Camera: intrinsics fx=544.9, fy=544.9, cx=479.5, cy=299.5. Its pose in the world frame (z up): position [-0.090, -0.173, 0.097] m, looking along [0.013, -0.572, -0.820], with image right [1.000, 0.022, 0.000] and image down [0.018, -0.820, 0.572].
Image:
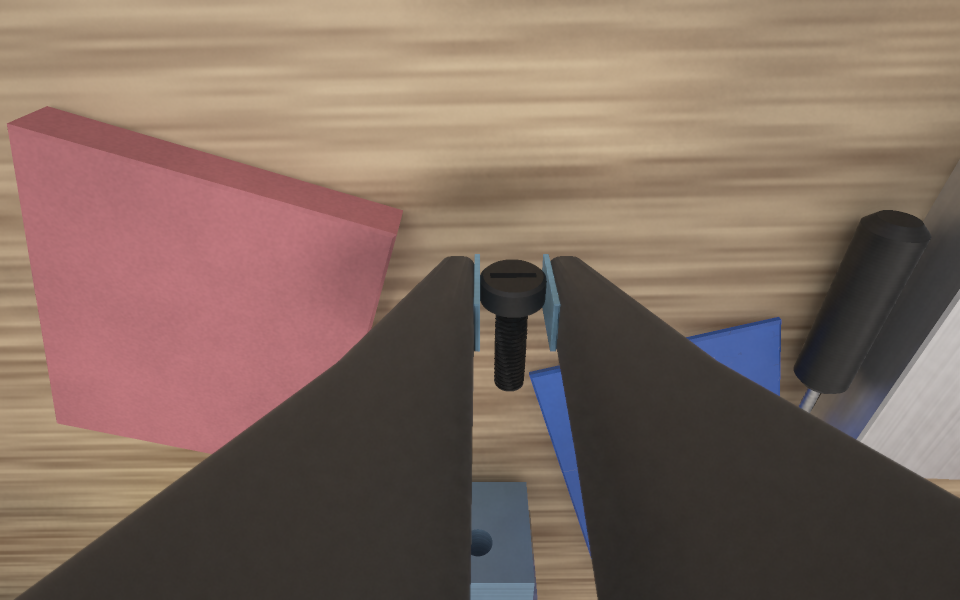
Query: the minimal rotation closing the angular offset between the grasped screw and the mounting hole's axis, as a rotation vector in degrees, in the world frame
[-1, 0, 0]

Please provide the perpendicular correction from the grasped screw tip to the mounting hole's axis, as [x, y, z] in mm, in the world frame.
[-6.2, -0.1, 1.5]

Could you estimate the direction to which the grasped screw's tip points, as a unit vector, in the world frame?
[0.02, -1.00, -0.02]

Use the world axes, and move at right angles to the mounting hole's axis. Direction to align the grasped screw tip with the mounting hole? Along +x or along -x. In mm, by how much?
6.2 mm -x

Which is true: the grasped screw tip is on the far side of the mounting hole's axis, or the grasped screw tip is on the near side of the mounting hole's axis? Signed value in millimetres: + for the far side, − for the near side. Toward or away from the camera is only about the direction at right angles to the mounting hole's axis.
1.7

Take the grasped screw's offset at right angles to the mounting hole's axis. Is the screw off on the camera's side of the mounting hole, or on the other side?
the other side

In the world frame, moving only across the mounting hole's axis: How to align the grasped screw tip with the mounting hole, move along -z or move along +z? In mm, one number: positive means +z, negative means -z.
1.5

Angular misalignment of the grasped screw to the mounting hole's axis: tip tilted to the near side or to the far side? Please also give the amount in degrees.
1.2° to the far side

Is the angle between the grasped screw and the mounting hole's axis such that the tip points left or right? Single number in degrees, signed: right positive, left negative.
0.1

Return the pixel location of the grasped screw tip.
(508, 381)

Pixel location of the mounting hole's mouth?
(478, 542)

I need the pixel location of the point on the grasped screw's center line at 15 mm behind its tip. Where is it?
(511, 321)

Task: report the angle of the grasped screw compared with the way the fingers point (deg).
85.8

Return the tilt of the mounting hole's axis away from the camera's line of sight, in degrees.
31.1

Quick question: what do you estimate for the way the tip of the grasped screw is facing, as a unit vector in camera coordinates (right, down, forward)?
[0.00, 0.81, 0.59]

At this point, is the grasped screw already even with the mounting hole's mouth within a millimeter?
no

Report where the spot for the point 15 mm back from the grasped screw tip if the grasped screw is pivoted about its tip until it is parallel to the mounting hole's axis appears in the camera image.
(511, 320)

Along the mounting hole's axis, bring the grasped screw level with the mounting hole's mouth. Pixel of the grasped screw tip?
(502, 537)

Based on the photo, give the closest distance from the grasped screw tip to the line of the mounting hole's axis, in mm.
6.3
